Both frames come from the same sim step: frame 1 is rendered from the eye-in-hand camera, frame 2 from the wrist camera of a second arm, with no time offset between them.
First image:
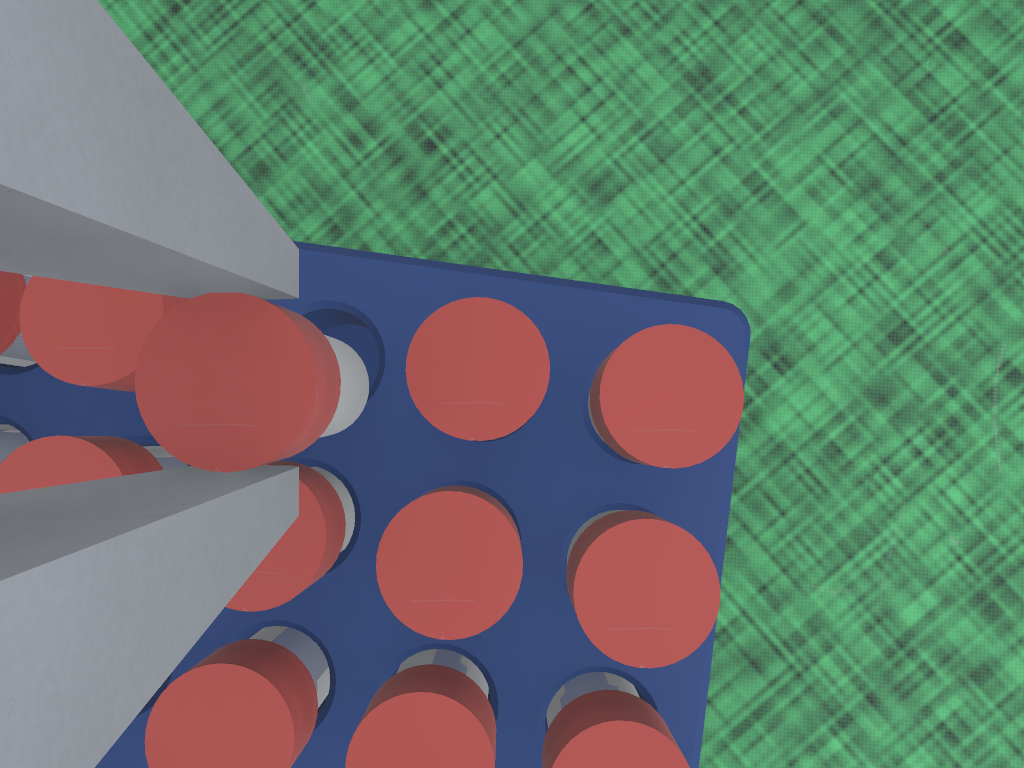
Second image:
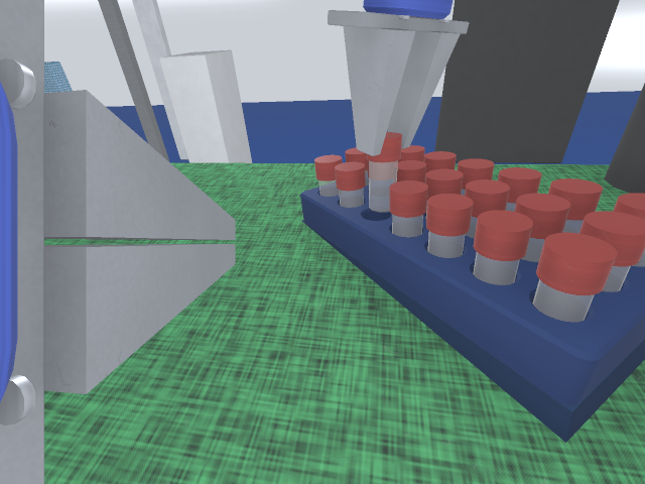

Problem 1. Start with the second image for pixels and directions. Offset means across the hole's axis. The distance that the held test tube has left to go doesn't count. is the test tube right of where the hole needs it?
yes

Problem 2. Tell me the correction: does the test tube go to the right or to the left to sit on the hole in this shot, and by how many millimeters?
To the left, 3.8 millimeters

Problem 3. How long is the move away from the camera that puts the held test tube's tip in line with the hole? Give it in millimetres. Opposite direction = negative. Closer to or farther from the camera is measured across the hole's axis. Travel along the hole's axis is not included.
-3.7

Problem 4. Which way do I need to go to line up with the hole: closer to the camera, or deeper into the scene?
Closer to the camera.

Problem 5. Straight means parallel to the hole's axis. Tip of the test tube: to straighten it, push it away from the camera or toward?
Away

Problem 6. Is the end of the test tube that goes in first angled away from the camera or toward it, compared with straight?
toward

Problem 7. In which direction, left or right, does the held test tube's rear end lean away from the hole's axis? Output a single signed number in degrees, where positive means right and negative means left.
+2
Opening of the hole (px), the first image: (325, 359)
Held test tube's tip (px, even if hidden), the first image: (320, 386)
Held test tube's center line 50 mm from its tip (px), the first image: (226, 381)
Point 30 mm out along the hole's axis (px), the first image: (281, 339)
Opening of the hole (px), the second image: (376, 213)
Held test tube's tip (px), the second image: (382, 207)
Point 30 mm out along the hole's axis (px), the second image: (375, 172)
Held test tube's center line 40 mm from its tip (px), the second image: (383, 151)
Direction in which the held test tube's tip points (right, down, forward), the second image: [0.05, 0.89, 0.46]
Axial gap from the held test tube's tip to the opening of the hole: 2.7 mm
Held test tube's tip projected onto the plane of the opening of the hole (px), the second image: (382, 211)
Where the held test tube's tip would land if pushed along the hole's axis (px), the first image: (323, 387)

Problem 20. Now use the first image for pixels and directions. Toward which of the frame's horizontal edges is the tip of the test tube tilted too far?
Toward the top edge

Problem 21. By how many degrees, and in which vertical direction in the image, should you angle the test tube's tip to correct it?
3° down
